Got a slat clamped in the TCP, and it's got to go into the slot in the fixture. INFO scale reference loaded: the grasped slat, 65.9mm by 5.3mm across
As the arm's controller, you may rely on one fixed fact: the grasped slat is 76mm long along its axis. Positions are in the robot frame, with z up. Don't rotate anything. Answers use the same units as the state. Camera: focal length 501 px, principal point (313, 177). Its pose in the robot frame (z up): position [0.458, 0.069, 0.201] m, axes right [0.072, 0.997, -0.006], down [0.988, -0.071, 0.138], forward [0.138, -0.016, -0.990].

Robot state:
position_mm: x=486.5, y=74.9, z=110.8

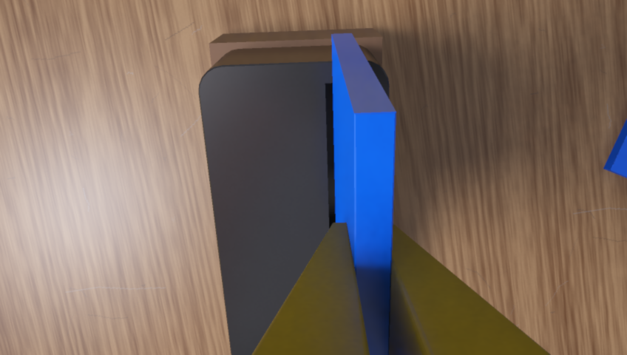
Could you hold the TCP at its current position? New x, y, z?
x=486.5, y=74.9, z=110.8
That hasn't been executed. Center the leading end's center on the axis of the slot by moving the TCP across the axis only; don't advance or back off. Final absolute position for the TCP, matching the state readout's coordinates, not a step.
x=499.9, y=72.9, z=107.4
